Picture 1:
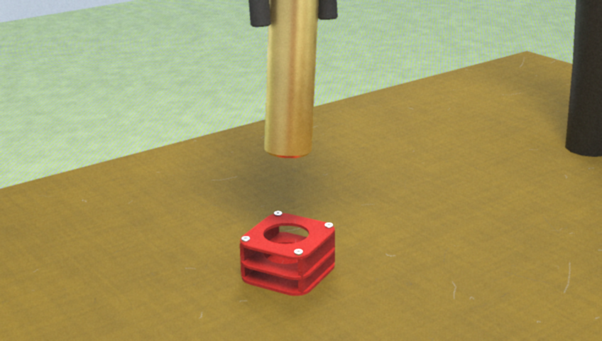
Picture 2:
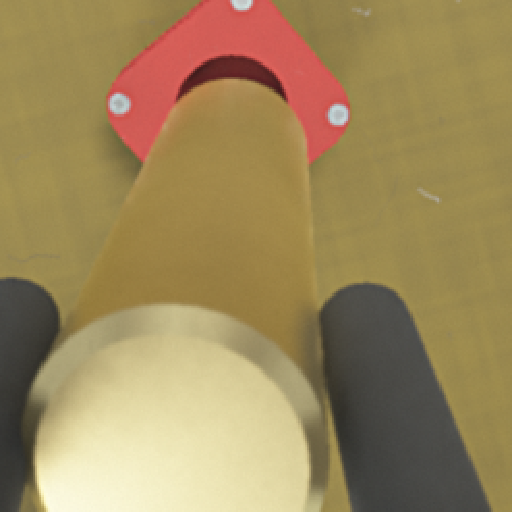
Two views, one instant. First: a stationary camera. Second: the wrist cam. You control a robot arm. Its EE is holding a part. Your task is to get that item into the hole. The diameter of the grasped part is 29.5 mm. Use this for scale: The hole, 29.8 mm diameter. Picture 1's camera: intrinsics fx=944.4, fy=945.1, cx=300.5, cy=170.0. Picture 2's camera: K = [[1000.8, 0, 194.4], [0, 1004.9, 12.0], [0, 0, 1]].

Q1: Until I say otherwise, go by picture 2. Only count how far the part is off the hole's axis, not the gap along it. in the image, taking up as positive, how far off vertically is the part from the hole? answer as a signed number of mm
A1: +1.2 mm
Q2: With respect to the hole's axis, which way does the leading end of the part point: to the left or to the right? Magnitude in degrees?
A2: right, 5°
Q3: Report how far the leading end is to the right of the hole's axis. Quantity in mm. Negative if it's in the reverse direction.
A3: -1.9
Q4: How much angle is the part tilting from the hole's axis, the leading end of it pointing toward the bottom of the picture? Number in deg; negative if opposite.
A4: -5
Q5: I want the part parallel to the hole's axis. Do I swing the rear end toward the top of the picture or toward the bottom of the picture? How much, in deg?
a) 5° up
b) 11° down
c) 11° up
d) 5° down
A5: a
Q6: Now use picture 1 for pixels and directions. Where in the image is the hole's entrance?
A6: (286, 233)
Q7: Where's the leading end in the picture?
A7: (287, 152)
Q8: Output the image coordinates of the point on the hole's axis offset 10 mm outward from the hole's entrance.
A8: (285, 219)
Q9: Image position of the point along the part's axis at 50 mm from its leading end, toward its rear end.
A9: (291, 72)
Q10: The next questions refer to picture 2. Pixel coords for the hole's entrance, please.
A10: (231, 112)
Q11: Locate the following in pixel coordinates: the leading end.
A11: (232, 149)
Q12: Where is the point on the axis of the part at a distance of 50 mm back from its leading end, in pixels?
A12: (215, 237)
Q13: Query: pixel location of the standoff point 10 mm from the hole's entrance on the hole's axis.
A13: (233, 118)
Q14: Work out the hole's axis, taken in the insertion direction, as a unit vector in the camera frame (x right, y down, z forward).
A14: [0.00, -0.05, 1.00]
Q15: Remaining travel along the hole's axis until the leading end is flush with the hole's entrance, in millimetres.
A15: 56.5 mm
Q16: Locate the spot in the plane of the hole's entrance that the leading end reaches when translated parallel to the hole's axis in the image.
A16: (224, 107)
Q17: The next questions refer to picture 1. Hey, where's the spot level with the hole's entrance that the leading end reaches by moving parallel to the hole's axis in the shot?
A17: (289, 233)
